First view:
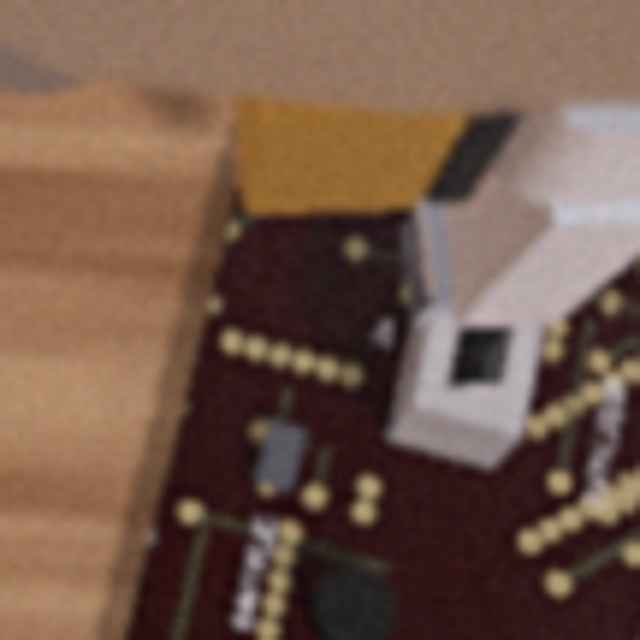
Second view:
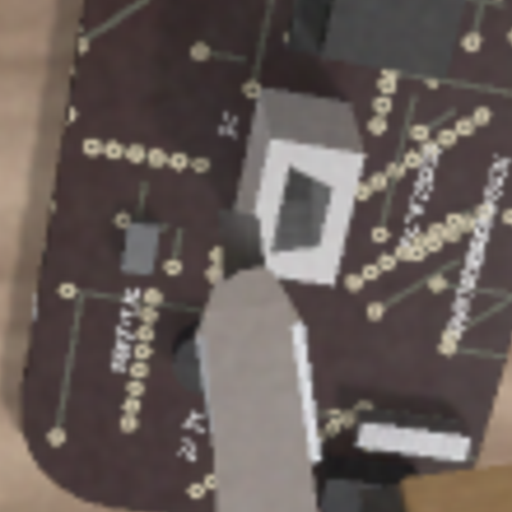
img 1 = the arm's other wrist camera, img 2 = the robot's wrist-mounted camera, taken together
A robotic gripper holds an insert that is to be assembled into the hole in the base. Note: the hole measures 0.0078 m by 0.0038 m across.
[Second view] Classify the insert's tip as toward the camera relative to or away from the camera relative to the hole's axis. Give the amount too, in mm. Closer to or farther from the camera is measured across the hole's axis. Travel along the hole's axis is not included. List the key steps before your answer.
The second view: tip at (242, 238), hole at (302, 213)
The first view: tip at (426, 281), hole at (483, 342)
Let g be the gap along the axis, d the offset away from the second view's camera, and s the offset to the right in the second view
s ≈ -5.0 mm
In the second view it looks 0.9 mm out along the axis: 0.43 g + 0.9 d + 0.03 s = 0.9
In the first view it looks 0.9 mm out along the axis: 0.33 g - 0.66 d + 0.68 s = 0.9
Solving: g = 7.9 mm, d = -2.6 mm
Answer: Toward, 2.6 mm
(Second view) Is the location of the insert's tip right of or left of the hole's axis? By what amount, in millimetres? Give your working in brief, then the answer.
Tip at (242, 238), hole at (302, 213)
Gap along the axis ≈ 7.9 mm
Pushed straight in, it lands at (235, 194)
Its miss has a component of 62.9 px left
Scale that way ≈ 12.57 px/mm
Offset = 62.9 / 12.57 = 5.0 mm
Answer: Left, 5.0 mm
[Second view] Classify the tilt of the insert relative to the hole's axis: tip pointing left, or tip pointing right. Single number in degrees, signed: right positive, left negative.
2
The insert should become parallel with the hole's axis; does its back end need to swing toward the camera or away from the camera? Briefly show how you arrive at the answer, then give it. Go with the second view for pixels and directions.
Tip at (242, 238)
30 mm back along its center line: (266, 464)
If it were straight, that would be at (274, 437)
The difference has a component of 26.1 px away from the camera
At about 13.03 px/mm, that's 26.1 / 13.03 = 2.0 mm
Its back end leans asin(2.0 / 30) = 4° that way, so its tip points toward the camera
Answer: Toward
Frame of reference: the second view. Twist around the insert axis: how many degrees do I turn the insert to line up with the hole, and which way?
18°, clockwise
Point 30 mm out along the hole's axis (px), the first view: (587, 212)
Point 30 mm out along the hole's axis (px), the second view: (342, 398)
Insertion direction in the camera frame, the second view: [-0.13, -0.57, 0.81]
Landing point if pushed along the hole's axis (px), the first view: (406, 312)
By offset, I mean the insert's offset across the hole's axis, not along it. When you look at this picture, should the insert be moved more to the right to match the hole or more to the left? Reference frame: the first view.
right
